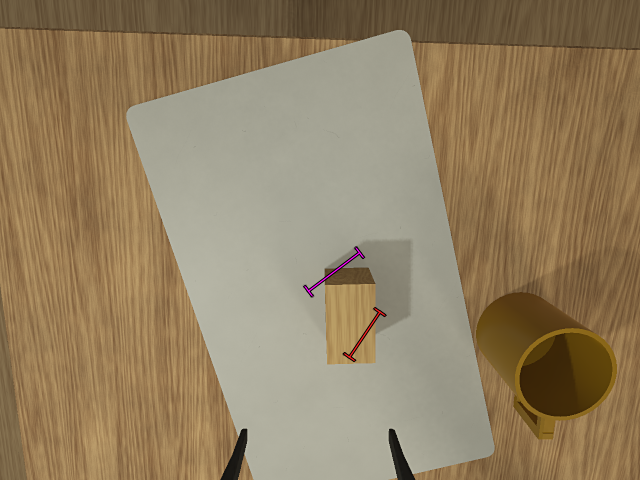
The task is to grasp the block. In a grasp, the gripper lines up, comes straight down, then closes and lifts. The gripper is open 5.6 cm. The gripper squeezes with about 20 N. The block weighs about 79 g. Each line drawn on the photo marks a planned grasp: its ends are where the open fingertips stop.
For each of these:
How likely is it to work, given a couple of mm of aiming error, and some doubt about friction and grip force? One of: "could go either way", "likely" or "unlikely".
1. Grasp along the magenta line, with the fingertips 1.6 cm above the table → unlikely
